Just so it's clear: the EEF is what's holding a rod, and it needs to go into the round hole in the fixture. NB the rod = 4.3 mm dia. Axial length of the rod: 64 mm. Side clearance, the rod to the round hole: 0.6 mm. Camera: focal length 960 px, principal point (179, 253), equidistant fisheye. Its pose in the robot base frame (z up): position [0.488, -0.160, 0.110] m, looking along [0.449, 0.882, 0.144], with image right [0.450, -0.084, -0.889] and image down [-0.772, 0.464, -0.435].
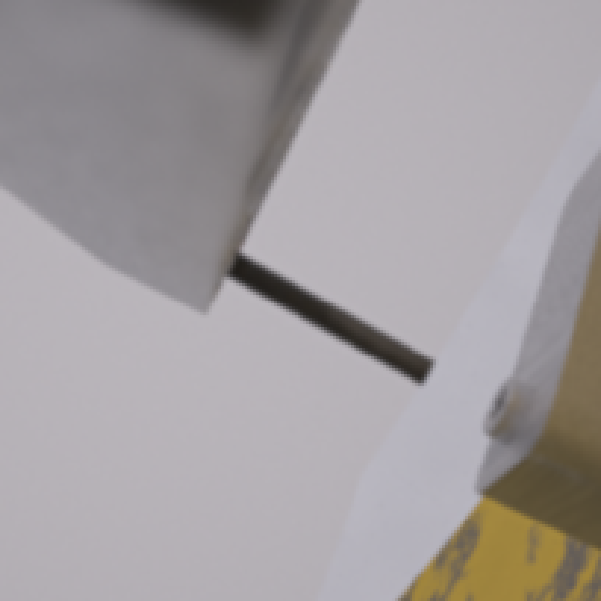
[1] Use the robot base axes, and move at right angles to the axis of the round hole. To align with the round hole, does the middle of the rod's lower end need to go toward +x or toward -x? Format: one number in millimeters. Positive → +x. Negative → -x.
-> +0.7

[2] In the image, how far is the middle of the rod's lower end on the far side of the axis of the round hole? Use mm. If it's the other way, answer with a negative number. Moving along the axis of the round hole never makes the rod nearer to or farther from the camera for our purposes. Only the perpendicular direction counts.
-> -0.8

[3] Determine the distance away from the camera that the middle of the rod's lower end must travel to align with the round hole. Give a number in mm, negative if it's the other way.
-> +0.8

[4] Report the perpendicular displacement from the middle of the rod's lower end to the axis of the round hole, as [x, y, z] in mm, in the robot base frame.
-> [0.7, 0.6, 0.0]

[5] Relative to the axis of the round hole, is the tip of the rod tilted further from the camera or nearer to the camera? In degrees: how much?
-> nearer, 2°

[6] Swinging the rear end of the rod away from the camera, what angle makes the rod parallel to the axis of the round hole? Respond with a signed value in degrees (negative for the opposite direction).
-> -2

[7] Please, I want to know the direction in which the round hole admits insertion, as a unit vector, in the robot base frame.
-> [0.00, 0.00, -1.00]

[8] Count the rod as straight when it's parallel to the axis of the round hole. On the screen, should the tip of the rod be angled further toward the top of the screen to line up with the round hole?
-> Yes

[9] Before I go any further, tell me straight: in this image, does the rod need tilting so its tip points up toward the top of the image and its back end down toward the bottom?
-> Yes

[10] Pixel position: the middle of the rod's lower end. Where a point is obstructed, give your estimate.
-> (428, 373)

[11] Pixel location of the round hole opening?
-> (497, 404)

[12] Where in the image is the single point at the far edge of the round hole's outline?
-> (493, 402)

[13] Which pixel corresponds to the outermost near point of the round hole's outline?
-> (500, 406)

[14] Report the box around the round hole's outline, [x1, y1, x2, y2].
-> [488, 387, 506, 421]

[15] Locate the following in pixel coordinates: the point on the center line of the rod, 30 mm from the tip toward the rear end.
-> (252, 275)

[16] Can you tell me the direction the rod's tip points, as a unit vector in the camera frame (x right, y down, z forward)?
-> [0.86, 0.48, -0.18]

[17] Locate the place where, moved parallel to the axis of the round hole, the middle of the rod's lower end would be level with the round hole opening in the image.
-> (497, 407)

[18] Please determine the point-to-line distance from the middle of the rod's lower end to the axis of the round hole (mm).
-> 0.9 mm

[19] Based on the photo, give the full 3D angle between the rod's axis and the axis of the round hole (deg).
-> 4°
